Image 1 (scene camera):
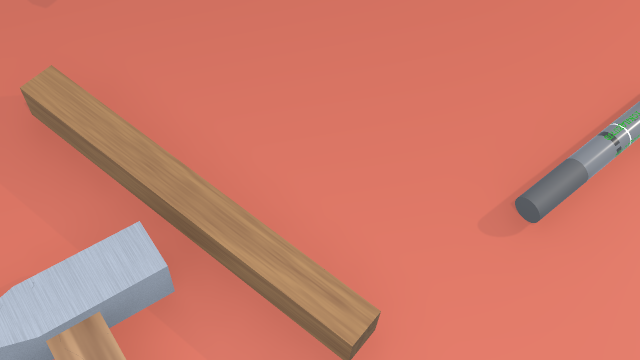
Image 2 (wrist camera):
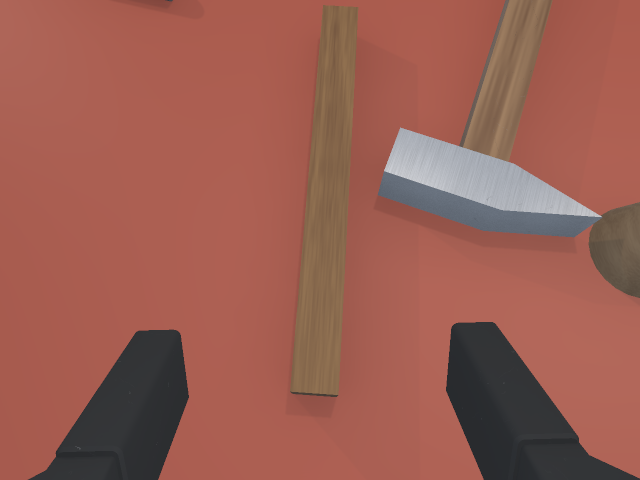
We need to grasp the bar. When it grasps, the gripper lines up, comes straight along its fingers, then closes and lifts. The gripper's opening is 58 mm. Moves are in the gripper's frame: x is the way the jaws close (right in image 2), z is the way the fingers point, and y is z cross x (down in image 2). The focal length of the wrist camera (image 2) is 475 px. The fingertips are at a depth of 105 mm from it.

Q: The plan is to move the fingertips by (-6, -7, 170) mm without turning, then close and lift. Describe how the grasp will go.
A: It's held firmly, and lifts cleanly.
